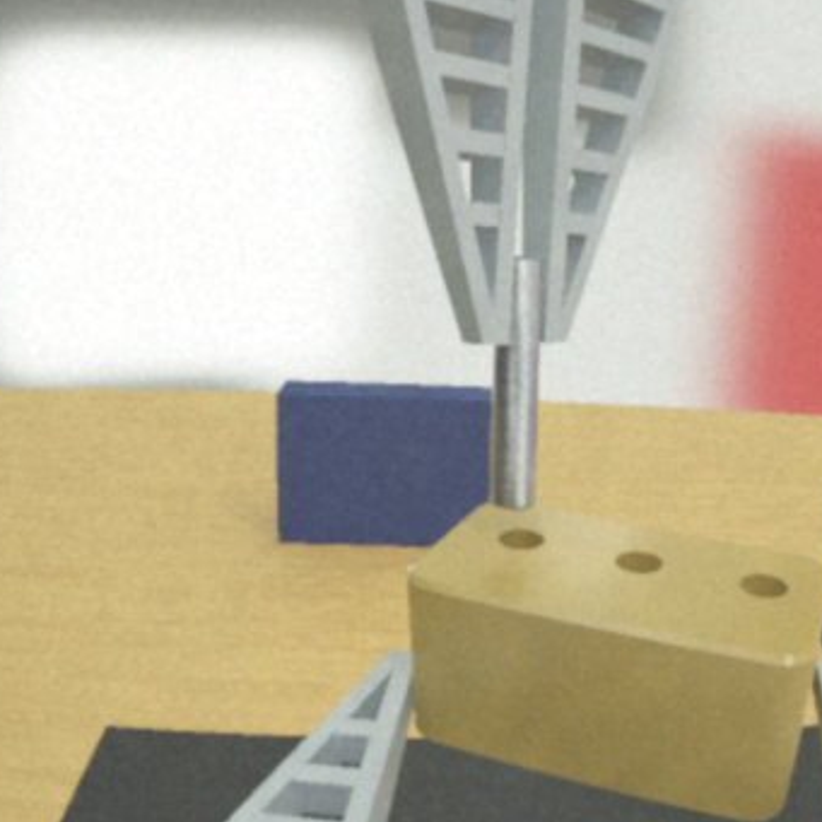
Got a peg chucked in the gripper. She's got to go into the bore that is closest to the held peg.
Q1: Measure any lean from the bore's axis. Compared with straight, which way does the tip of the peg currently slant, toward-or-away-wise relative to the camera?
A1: Toward the camera
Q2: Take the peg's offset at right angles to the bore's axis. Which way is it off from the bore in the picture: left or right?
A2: Left
